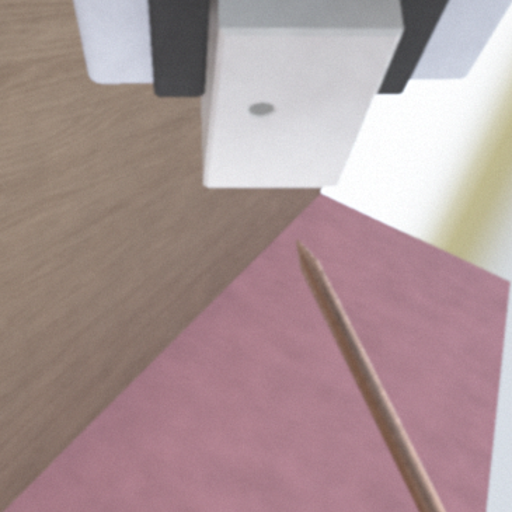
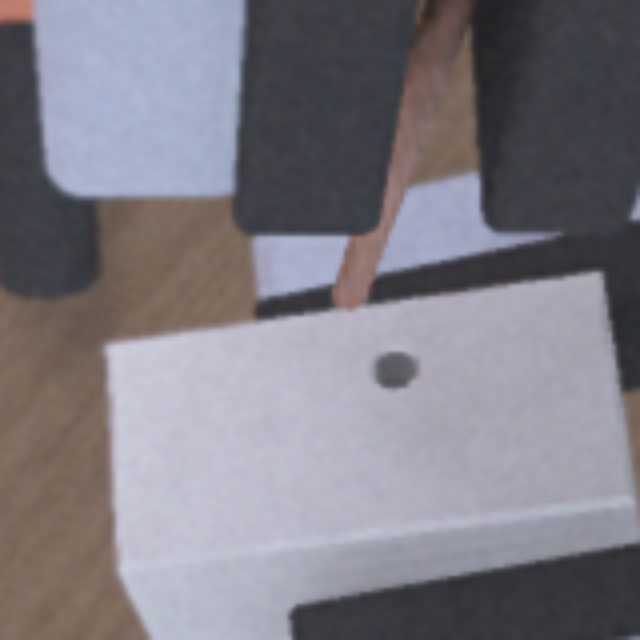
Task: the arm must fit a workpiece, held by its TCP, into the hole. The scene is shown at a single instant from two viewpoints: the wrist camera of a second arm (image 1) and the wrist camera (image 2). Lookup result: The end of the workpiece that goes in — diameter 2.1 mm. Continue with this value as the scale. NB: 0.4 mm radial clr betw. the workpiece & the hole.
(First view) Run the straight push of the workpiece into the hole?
Not yet. Swing the workpiece's tail end 20 degrees left and 7 degrees farther from the camera, pivoting on its tip. Shift the workpiece 2.9 mm left and 2.2 mm closer to the camera. Then guide it straight in.
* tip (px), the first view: [297, 240]
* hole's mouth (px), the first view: [261, 110]
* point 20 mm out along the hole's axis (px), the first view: [271, 282]
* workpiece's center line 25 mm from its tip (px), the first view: [409, 465]
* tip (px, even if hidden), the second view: [345, 305]
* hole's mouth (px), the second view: [394, 368]
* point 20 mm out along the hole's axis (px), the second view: [358, 212]
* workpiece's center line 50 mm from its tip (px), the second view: [433, 51]
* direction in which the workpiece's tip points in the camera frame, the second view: [0.02, 0.15, 0.99]
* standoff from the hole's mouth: 14.7 mm
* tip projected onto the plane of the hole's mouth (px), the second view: [372, 413]
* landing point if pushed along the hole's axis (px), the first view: [288, 118]
